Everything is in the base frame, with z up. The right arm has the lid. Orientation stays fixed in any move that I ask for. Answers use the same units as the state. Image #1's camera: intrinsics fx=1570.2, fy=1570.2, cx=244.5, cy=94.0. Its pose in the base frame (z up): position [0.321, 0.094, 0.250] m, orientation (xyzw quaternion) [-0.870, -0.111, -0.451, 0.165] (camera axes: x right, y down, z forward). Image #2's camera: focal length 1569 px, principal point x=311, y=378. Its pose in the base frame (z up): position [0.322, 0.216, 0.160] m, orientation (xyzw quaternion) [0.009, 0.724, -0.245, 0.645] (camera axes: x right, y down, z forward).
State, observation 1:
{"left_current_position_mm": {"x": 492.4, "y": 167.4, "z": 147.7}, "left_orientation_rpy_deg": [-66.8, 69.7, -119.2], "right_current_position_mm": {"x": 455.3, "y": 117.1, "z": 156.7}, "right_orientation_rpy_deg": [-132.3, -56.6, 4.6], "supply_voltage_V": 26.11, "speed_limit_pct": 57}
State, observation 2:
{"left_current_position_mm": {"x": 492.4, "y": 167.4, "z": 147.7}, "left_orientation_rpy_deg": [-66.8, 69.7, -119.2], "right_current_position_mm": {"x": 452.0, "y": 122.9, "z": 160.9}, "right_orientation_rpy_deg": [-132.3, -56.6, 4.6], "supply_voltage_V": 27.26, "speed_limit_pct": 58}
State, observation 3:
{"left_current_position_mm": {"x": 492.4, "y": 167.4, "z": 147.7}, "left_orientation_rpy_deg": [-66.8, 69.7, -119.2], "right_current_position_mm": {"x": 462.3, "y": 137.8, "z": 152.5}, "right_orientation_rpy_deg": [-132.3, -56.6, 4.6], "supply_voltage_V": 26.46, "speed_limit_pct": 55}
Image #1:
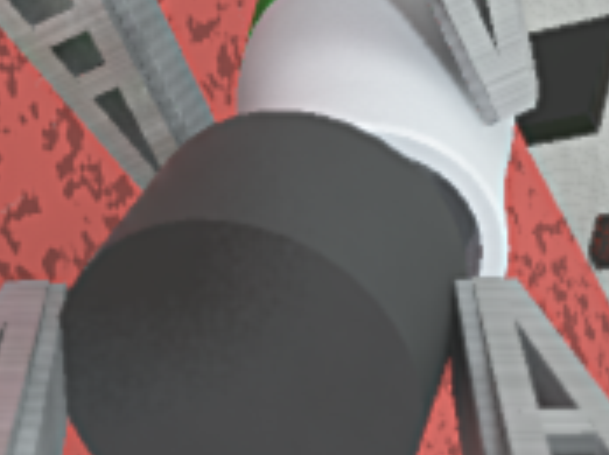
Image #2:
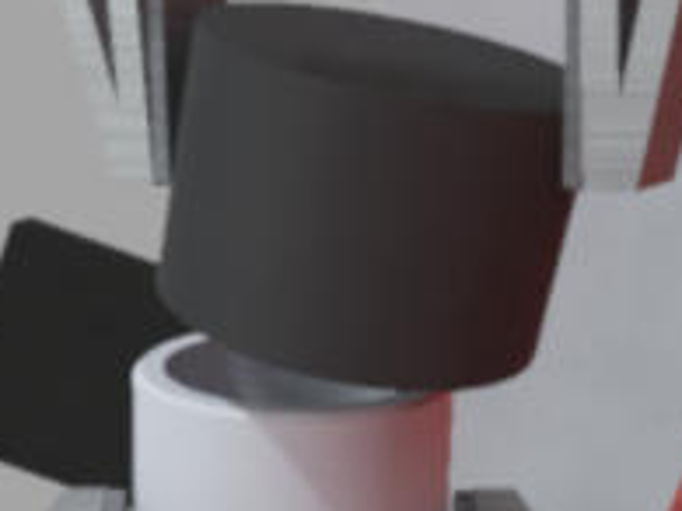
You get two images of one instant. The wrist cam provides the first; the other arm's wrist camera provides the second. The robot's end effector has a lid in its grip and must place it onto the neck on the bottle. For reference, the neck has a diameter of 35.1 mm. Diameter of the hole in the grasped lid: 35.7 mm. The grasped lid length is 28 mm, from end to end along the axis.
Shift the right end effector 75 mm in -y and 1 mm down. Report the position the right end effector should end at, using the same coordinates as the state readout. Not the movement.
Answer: {"x": 462.3, "y": 62.8, "z": 151.5}
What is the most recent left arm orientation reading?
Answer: [-66.8, 69.7, -119.2]
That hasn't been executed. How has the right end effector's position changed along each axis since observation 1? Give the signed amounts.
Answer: {"x": 7.0, "y": 20.7, "z": -4.2}
